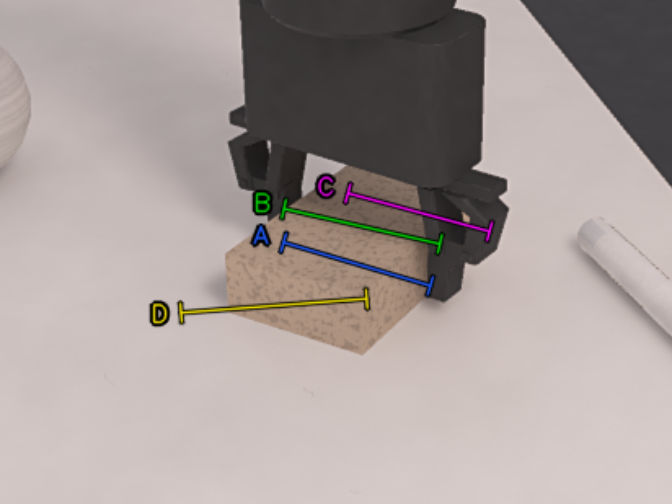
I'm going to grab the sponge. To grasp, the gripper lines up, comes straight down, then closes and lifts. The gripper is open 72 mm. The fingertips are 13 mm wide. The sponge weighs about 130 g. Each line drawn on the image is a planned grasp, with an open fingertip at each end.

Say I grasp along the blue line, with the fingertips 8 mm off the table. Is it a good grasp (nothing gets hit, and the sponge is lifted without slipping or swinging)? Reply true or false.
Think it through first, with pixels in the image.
Open fingertips: (283, 242) and (430, 285)
Way in: clear.
The fingers overlap it by 19 mm from their tips.
Width at the pads: 62 mm
Once gripped, the pads press on it head-on.
Weight: about 130 g
Center of mass: (357, 251), 2 mm horizontally from the middle of where it's gripped
The pads can hold that.
Answer: true
